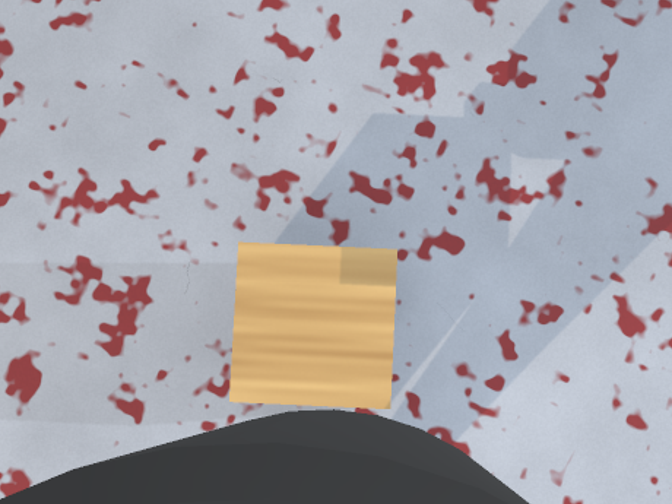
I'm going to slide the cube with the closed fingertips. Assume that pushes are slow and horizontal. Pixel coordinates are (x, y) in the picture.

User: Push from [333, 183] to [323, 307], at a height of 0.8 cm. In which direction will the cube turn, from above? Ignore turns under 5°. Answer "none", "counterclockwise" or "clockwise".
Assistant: none
